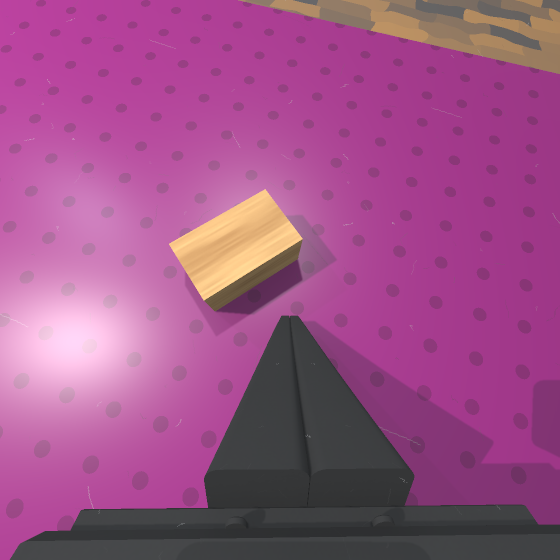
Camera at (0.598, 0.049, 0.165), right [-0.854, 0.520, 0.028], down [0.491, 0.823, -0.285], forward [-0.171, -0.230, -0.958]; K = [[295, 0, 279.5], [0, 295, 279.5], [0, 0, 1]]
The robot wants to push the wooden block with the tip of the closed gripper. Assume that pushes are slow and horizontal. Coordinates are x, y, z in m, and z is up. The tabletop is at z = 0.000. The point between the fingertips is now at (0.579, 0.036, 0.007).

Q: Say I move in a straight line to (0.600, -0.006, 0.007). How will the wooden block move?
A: It slides, and turns clockwise by about 30° (seen from above).

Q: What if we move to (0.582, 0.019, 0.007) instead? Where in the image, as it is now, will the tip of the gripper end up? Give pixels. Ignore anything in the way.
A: (268, 302)
